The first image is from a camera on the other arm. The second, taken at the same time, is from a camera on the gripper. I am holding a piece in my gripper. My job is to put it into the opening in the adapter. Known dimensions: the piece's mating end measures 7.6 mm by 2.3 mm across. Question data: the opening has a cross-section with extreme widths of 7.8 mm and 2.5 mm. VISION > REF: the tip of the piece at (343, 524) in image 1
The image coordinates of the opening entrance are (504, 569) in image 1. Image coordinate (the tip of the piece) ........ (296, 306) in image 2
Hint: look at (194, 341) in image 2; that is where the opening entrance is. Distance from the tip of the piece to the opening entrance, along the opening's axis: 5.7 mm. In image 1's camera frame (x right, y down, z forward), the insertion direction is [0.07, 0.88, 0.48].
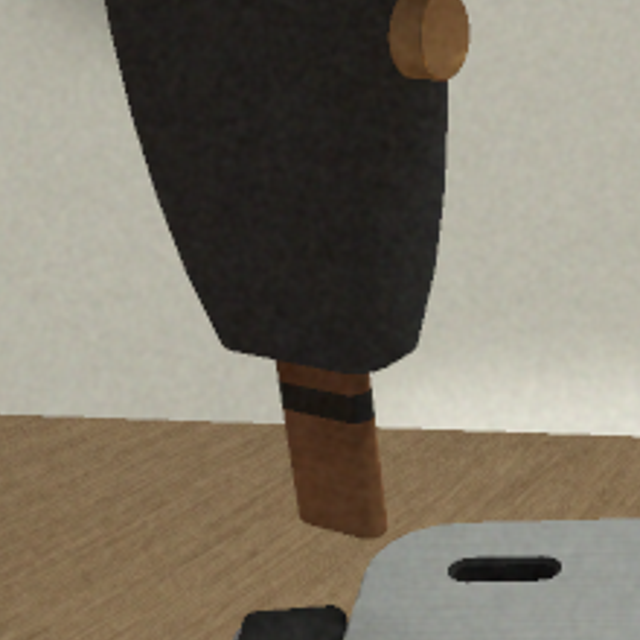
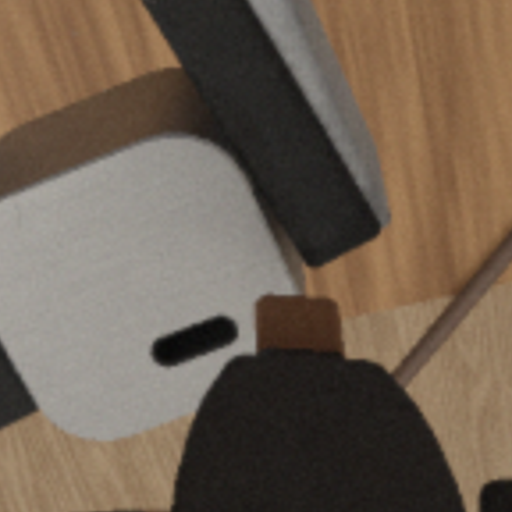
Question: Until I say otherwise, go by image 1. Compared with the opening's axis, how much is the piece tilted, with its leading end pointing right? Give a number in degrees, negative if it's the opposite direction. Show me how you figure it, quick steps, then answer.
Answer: Leading end at (343, 524)
30 mm back along its center line: (286, 106)
If it were straight, that would be at (278, 110)
The difference has a component of 7.1 px right
At about 16.12 px/mm, that's 7.1 / 16.12 = 0.4 mm
Its back end leans asin(0.4 / 30) = 1° that way, so its leading end points left
Final answer: -1
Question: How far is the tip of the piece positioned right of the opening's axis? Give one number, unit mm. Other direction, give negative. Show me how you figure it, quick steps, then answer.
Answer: Leading end at (343, 524), opening at (504, 569)
Gap along the axis ≈ 5.7 mm
Pushed straight in, it lands at (353, 590)
Its miss has a component of 152.0 px left
Scale that way ≈ 13.38 px/mm
Offset = 152.0 / 13.38 = 11.4 mm
Final answer: -11.4
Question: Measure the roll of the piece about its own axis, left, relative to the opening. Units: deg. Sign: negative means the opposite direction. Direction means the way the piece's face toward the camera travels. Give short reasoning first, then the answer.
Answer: Across its leading end, its midline runs from (303, 513) to (384, 535)
Matched to the opening, that would run from (292, 525) to (394, 523)
So it's rolled about 27° left
Final answer: 27
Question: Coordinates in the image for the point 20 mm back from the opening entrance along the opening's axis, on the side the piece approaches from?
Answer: (481, 322)
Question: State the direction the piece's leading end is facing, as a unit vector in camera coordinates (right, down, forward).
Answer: [0.06, 0.89, 0.45]
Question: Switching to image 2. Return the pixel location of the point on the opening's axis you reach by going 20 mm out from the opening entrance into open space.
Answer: (191, 459)
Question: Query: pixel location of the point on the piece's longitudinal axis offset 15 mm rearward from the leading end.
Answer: (305, 399)
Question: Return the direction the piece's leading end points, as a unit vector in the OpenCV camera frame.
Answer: [-0.07, -0.50, 0.86]
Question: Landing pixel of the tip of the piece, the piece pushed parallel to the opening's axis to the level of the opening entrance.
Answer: (294, 277)
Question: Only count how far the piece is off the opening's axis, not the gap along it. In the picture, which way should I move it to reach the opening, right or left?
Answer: left
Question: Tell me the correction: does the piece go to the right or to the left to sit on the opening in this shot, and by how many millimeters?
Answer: To the left, 9.3 millimeters
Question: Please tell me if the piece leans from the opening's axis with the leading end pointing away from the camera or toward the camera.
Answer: toward
